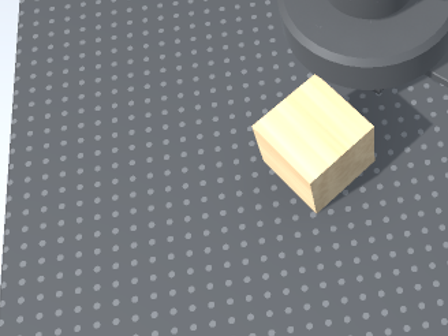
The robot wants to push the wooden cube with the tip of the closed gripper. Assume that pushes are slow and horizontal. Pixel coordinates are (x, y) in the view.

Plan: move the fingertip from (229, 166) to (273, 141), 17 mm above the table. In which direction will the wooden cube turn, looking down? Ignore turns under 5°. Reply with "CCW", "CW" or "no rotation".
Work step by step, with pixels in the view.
In the view, it goes mostly right.
The center of mass is at (316, 144).
The push's line passes above the center of mass.
Pushing right, above the center of mass, turns it clockwise.
Answer: CW
